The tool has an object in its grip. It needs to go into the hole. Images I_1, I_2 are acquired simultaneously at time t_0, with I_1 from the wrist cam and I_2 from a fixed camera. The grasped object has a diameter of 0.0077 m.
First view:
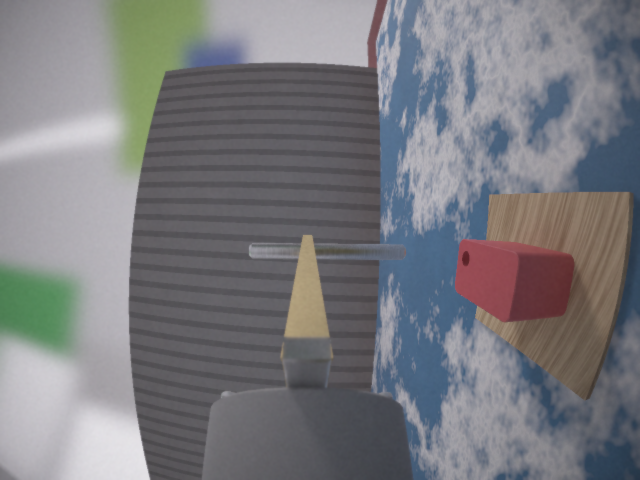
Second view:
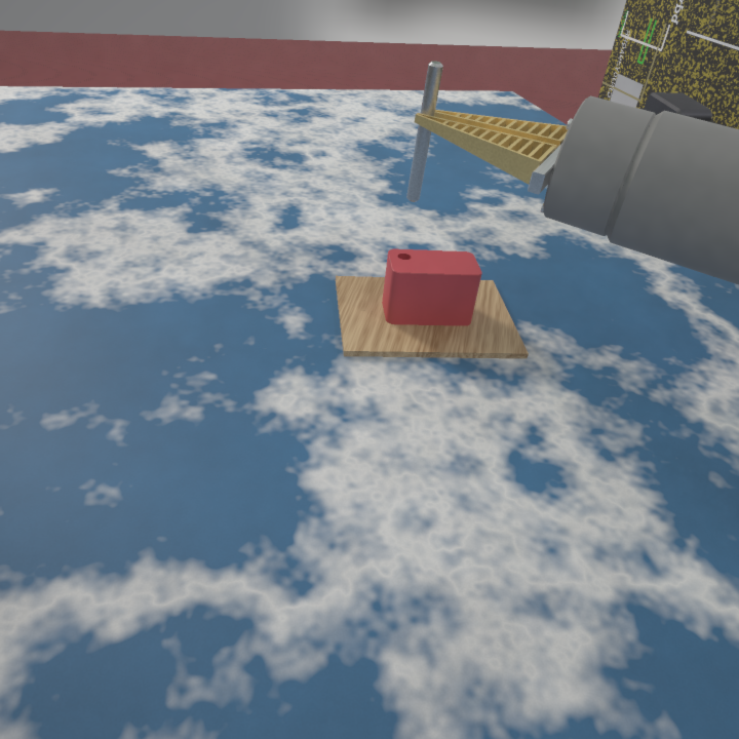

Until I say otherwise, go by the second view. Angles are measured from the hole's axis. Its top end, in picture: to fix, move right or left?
left

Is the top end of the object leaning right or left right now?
Right

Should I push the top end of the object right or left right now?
Left

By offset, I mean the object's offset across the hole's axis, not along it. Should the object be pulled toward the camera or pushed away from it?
pulled
